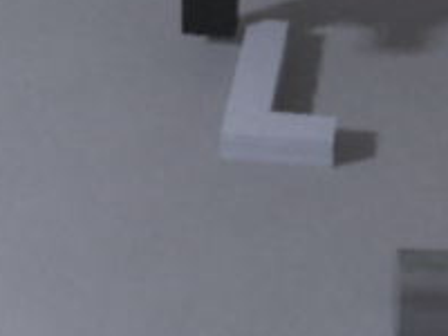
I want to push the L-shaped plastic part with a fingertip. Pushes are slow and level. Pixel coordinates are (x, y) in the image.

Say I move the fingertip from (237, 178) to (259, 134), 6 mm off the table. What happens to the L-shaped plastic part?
It slides along with almost no turn.
